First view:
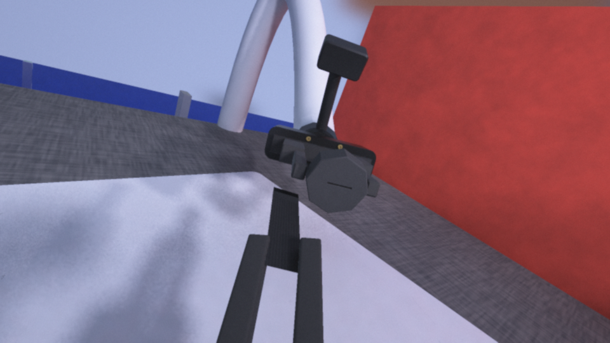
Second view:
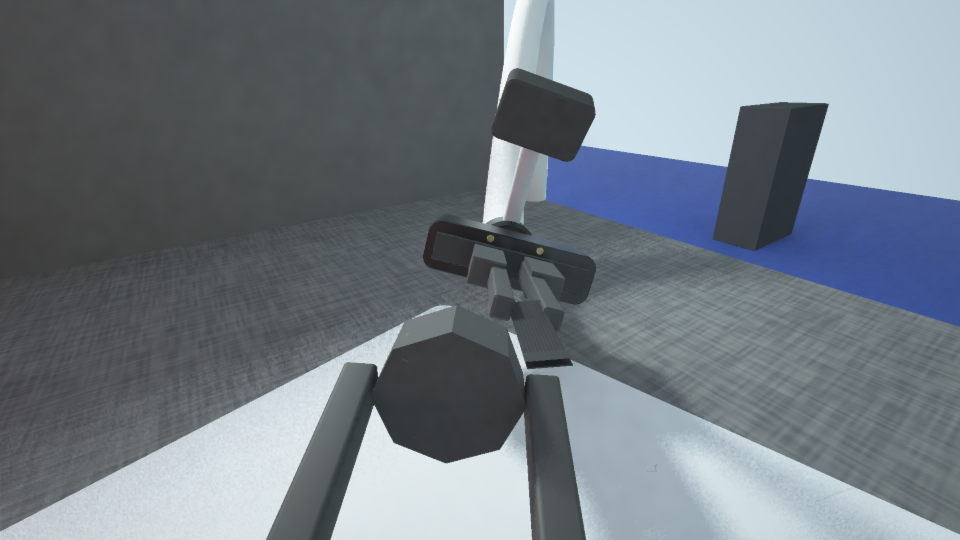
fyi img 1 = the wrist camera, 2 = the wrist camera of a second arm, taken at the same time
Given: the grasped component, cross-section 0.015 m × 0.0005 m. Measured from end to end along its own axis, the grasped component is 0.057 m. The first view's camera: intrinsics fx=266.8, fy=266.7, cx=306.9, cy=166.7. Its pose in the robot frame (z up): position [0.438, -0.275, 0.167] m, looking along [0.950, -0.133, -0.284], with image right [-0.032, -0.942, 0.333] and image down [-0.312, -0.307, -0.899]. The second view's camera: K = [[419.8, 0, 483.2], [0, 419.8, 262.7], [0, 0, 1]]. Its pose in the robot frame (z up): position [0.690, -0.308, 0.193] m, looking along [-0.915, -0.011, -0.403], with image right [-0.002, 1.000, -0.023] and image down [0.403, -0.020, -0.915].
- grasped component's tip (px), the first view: (286, 190)
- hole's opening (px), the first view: (339, 185)
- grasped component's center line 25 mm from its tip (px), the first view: (284, 217)
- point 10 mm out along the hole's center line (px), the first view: (341, 193)
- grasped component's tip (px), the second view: (549, 366)
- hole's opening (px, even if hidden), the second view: (449, 364)
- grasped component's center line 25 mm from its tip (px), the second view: (536, 332)
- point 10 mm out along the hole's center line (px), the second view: (452, 346)
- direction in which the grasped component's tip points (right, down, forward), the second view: [0.06, 0.28, -0.96]
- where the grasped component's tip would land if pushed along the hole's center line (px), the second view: (554, 388)
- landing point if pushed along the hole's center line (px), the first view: (287, 182)

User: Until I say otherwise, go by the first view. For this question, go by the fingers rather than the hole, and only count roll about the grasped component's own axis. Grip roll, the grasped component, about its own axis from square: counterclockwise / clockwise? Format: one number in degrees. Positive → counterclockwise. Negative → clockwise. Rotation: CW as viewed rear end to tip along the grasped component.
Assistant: -18

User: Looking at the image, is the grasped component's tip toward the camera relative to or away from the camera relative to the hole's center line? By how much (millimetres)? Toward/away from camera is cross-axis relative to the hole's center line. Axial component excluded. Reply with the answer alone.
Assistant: 3.3 mm toward

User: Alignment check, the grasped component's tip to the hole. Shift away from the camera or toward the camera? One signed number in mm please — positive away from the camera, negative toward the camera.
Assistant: 3.3

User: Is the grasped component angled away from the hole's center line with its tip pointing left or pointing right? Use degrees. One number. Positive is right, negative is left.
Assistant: -3

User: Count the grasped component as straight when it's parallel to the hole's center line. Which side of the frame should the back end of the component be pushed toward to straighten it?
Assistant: Left

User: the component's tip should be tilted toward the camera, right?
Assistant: no

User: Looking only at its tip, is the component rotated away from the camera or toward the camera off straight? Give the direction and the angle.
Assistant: Toward the camera, 4°

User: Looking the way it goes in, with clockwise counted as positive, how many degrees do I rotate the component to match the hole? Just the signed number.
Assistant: -7

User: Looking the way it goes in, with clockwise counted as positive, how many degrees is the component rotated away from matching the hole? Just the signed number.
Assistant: +7

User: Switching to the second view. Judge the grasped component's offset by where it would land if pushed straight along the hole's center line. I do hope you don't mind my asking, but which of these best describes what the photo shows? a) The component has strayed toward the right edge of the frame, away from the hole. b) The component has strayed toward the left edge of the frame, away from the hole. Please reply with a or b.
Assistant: a

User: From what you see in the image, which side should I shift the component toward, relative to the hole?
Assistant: The left
